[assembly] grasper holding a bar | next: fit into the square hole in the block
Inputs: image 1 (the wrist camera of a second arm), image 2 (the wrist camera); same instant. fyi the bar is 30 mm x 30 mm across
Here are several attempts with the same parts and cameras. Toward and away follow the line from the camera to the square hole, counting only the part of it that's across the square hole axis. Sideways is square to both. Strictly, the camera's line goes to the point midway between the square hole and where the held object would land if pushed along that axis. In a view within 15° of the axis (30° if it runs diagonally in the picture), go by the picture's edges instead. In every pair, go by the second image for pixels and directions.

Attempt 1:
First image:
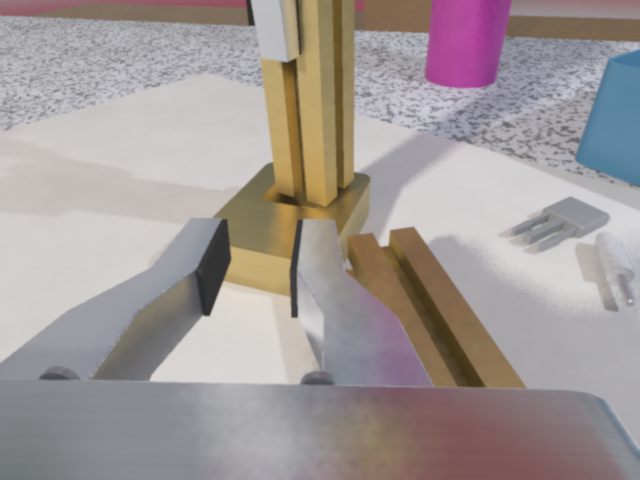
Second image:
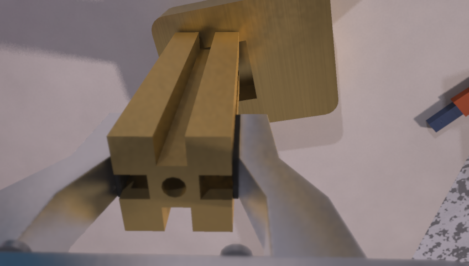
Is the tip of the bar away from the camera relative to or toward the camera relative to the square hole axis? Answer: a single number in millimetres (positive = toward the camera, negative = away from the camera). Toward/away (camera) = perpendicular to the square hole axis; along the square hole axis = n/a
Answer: 4.4
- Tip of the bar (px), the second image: [208, 62]
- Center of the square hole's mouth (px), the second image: [221, 75]
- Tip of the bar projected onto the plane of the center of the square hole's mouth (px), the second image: [209, 61]
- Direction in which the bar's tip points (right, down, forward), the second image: [0.03, -0.48, 0.88]
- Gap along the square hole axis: 2.0 mm

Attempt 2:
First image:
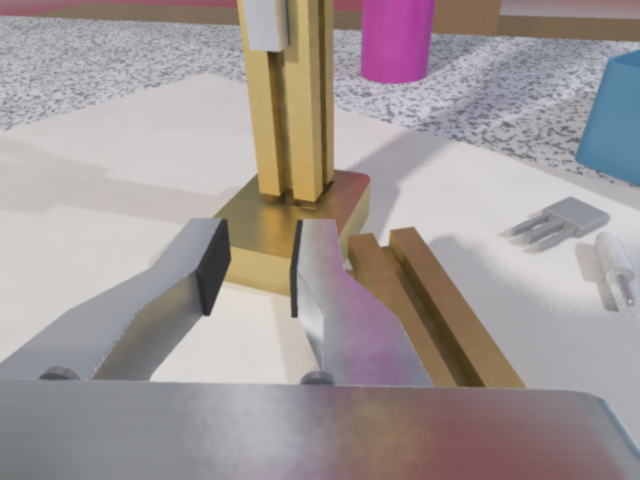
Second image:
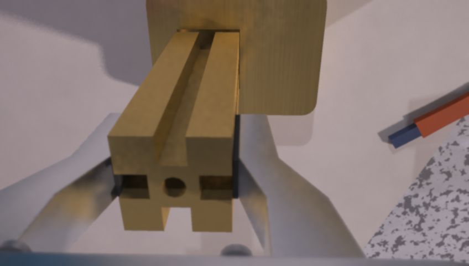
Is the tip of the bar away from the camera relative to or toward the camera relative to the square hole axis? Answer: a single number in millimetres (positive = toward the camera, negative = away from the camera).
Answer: 0.0
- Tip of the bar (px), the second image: [208, 62]
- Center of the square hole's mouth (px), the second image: [209, 60]
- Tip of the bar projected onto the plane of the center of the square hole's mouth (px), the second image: [209, 60]
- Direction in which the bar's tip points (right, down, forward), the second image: [0.03, -0.48, 0.88]
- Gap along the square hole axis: 4.3 mm

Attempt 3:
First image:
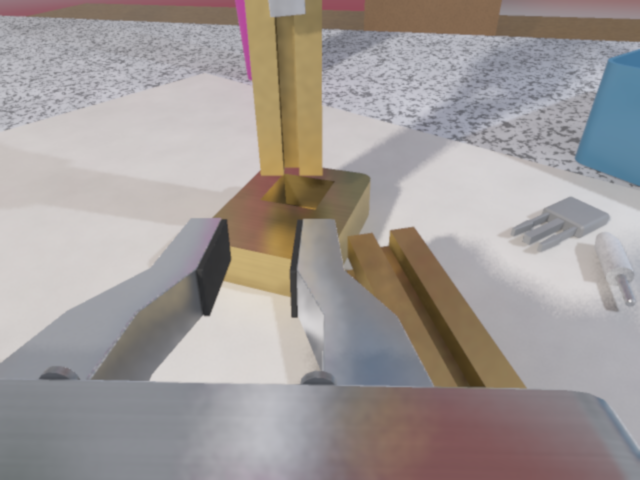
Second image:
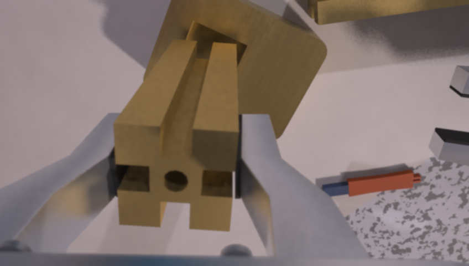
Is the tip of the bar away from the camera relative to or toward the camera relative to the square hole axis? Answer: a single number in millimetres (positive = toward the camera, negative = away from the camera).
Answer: -2.3
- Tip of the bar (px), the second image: [203, 72]
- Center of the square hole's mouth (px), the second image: [209, 59]
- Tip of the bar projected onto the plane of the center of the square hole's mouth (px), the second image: [206, 63]
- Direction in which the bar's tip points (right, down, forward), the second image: [0.00, -0.42, 0.91]
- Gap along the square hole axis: 16.1 mm

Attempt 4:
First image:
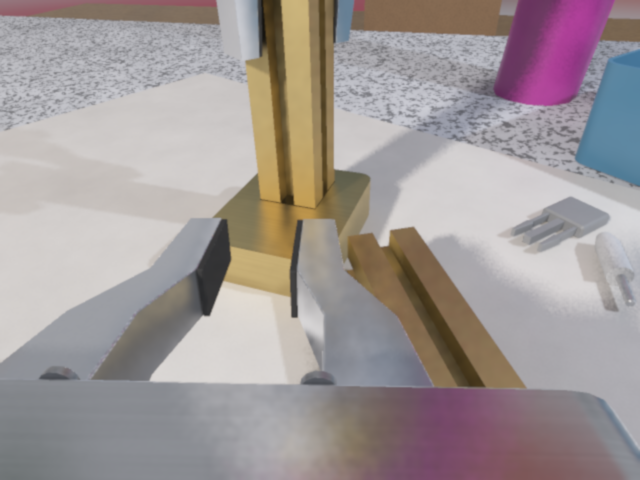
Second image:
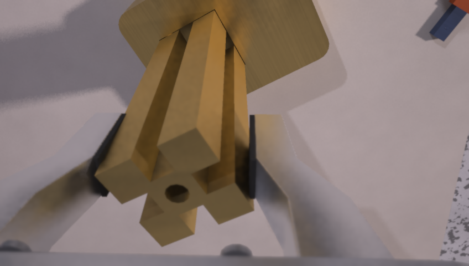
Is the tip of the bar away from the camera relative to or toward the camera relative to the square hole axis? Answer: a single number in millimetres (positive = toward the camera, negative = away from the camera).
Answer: -0.1
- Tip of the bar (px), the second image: [202, 52]
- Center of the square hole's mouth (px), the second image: [203, 52]
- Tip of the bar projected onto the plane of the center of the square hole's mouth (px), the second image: [202, 52]
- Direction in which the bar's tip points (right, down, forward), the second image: [0.00, -0.54, 0.84]
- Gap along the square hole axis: 0.2 mm
